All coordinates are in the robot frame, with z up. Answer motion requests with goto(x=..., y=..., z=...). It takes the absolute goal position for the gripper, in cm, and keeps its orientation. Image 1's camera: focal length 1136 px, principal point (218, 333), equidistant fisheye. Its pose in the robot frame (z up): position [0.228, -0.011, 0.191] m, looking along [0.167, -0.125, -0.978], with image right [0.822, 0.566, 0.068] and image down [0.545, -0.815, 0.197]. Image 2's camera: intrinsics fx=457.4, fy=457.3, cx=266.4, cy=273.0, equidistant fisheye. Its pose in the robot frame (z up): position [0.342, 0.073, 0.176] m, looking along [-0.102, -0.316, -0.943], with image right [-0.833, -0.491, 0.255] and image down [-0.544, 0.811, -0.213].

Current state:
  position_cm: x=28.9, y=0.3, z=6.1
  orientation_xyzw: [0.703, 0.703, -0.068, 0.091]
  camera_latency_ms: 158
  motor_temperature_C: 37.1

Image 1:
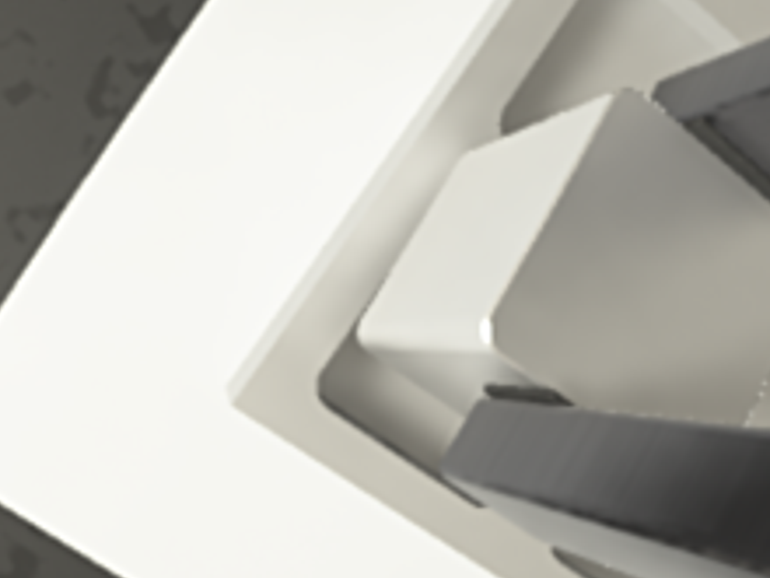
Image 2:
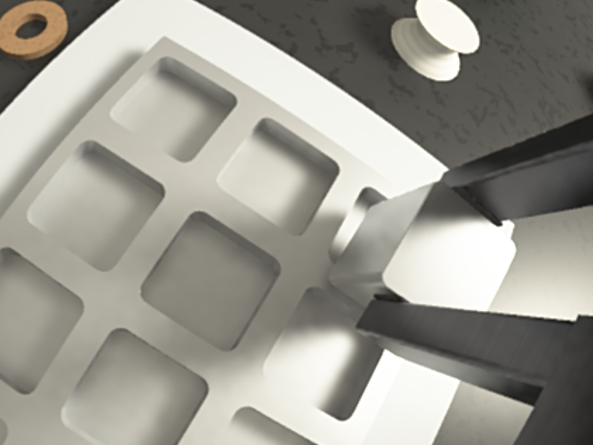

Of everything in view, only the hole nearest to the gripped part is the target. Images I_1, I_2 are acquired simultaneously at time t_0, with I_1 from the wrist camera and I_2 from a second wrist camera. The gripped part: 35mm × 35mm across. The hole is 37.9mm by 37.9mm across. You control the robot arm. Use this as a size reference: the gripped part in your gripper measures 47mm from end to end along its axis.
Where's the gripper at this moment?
x=28.9, y=0.3, z=6.1
